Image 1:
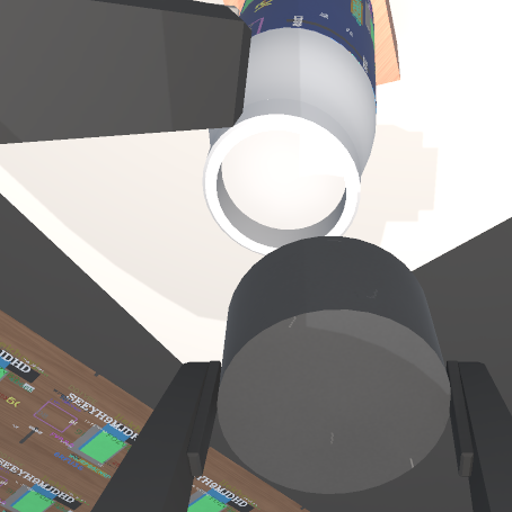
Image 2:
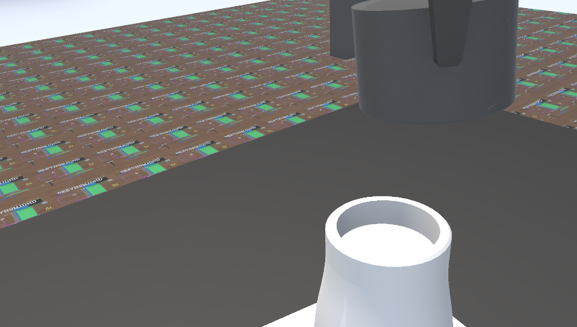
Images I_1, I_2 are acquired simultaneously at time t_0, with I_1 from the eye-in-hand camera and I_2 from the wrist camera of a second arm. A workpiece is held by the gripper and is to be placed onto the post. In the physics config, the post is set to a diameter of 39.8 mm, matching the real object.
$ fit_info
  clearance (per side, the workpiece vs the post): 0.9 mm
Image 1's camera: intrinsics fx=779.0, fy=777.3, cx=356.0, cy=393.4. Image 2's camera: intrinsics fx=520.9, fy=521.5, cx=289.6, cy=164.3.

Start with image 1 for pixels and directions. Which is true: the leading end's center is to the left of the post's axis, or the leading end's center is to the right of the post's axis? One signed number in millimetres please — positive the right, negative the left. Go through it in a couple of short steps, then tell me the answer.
Leading end at (328, 327), post at (281, 192)
Gap along the axis ≈ 37.6 mm
Pushed straight on, it lands at (333, 240)
Its miss has a component of 56.9 px to the right
Scale that way ≈ 3.9 px/mm
Offset = 56.9 / 3.9 = 14.6 mm
Final answer: +14.6
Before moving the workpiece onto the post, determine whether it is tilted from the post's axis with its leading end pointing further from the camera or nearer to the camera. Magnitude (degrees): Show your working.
If it were straight, the workpiece would be seen about 38° from end-on
It's seen about 32° from end-on
Its rear end leans 38 - 32 = 6° nearer to the camera, so its leading end points further from the camera
Final answer: Further, 6°
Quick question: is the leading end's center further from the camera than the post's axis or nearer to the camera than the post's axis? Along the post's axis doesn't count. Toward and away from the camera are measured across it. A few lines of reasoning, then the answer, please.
Image 1: leading end at (328, 327), post at (281, 192)
Image 2: leading end at (434, 100), post at (387, 226)
Let g be the gap along the axis, d the offset away from image 1's camera, and s the offset to the right in image 1
s ≈ 14.6 mm
In image 1 it looks 27.5 mm out along the axis: 0.48 g + 0.88 d - 0.07 s = 27.5
In image 2 it looks 39.4 mm out along the axis: 0.84 g + 0.55 s = 39.4
Solving: g = 37.3 mm, d = 12.0 mm
Final answer: Further
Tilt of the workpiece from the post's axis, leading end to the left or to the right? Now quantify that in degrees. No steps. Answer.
Left, 4°
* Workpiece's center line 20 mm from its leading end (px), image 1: (332, 379)
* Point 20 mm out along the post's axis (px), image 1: (274, 234)
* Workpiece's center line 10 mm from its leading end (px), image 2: (433, 68)
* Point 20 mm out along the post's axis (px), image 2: (390, 170)
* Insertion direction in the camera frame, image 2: [0.04, 0.89, 0.45]
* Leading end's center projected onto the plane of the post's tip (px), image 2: (424, 205)
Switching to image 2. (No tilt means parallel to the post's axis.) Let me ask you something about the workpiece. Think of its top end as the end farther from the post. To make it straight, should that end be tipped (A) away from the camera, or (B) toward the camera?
B
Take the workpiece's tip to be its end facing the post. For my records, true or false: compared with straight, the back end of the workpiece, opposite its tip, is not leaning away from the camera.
False
